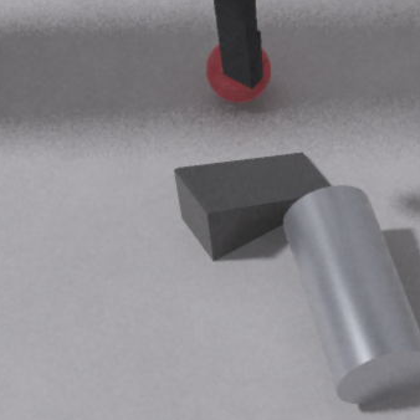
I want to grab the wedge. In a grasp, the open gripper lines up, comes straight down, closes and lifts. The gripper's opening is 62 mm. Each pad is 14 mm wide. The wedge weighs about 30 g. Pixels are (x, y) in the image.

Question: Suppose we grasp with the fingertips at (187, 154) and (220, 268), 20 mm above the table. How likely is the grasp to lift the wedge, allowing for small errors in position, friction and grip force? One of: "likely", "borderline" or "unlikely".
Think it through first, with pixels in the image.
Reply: Way in: clear.
The fingers overlap it by 14 mm from their tips.
Width at the pads: 30 mm
Once gripped, the pads press on it about 10° from head-on.
Weight: about 30 g
Center of mass: (241, 199), 19 mm horizontally from the middle of where it's gripped
The pads can hold that.
Answer: likely
